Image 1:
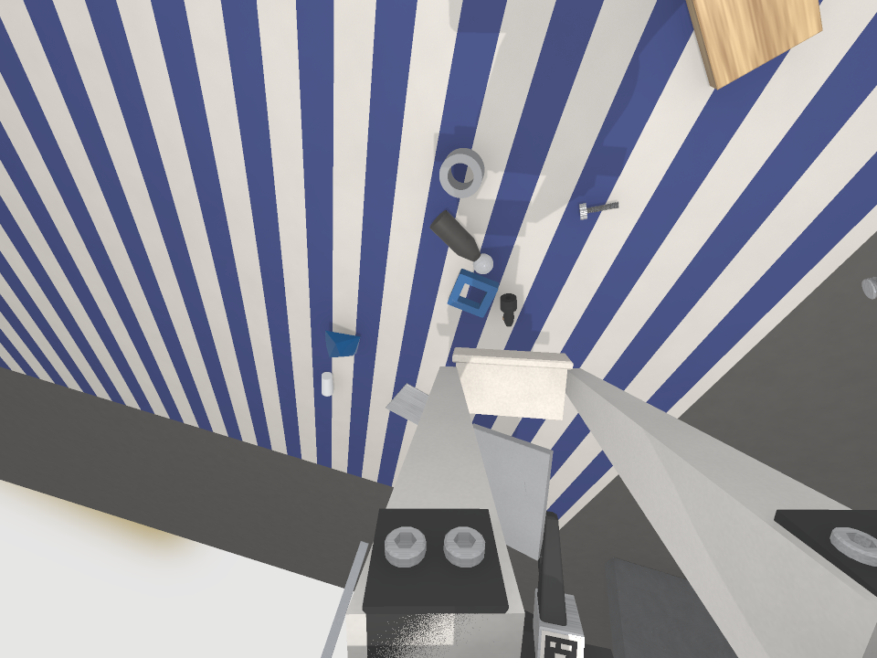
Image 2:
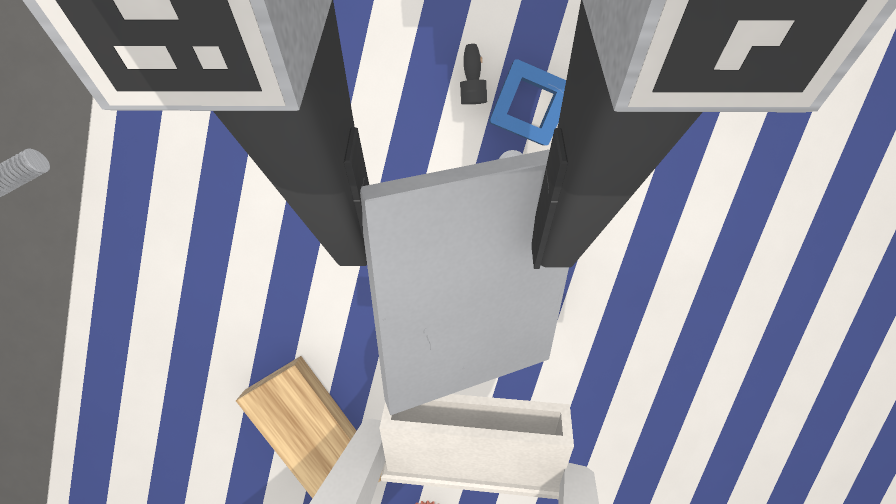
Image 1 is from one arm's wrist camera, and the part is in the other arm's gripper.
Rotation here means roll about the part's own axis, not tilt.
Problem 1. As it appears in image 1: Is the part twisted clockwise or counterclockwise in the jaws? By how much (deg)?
Clockwise, 24°

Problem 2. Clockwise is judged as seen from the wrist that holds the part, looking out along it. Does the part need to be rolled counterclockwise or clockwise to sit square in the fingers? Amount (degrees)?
Clockwise, 24°

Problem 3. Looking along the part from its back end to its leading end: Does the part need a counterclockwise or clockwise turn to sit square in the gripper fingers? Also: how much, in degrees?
Clockwise, 24°
